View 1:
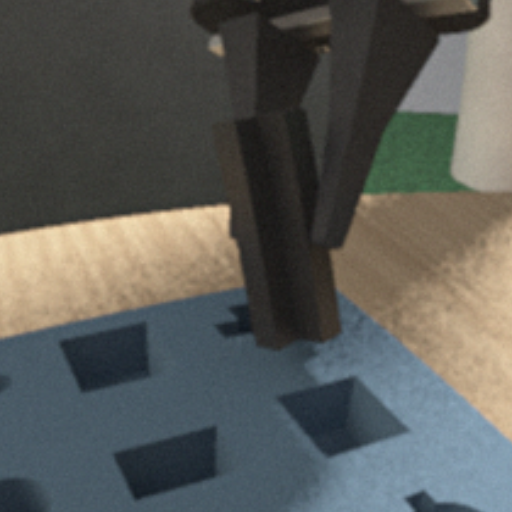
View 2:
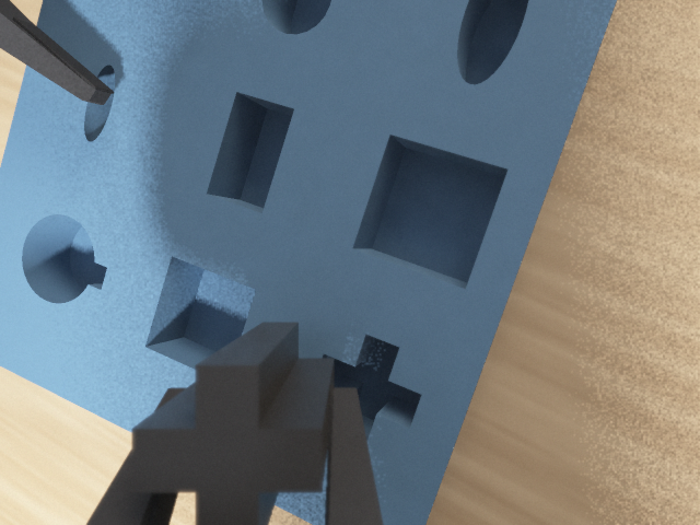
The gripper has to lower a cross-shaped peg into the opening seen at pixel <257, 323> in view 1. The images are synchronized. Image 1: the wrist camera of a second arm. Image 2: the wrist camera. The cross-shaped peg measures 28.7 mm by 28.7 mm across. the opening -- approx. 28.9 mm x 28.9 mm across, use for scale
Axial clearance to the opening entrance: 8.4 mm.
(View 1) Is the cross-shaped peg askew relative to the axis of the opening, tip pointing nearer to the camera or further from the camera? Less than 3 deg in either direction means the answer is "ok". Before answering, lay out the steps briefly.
If it were straight, the cross-shaped peg would be seen about 59° from end-on
It's seen about 69° from end-on
Its rear end leans 69 - 59 = 10° further from the camera, so its tip points nearer to the camera
Answer: nearer
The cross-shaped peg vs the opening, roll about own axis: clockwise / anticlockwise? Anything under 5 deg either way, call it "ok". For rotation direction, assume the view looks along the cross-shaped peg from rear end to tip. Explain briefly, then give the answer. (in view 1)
Across its tip, its midline runs from (265, 325) to (332, 338)
Matched to the opening, that would run from (276, 321) to (321, 343)
So it's rolled about 19° anticlockwise
Answer: anticlockwise
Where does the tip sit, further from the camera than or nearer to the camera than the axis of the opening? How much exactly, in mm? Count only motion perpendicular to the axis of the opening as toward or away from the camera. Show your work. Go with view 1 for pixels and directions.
View 1: tip at (297, 331), opening at (257, 323)
View 2: tip at (280, 375), opening at (365, 390)
Let g be the gap along the axis, d the offset away from view 1's camera, and s the offset to the right in view 1
s ≈ 13.7 mm
In view 1 it looks -1.6 mm out along the axis: 0.86 g + 0.51 d - 0.02 s = -1.6
In view 2 it looks -17.4 mm across the axis (down is positive): 1.0 d - 0.04 s = -17.4
Solving: g = 8.5 mm, d = -16.9 mm
Answer: nearer, 16.9 mm
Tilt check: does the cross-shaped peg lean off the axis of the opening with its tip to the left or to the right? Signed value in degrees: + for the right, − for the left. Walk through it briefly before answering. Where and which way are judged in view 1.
Tip at (297, 331)
50 mm back along its center line: (269, 176)
If it were straight, that would be at (311, 181)
The difference has a component of 41.7 px to the left
At about 3.47 px/mm, that's 41.7 / 3.47 = 12.0 mm
Its rear end leans asin(12.0 / 50) = 14° that way, so its tip points to the right
Answer: 14
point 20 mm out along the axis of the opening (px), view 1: (260, 272)
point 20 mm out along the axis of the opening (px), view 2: (343, 409)
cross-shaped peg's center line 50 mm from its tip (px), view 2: (248, 426)
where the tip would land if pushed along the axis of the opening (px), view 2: (292, 369)
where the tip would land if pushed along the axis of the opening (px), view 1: (295, 353)
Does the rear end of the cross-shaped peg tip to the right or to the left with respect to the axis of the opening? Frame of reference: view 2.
right
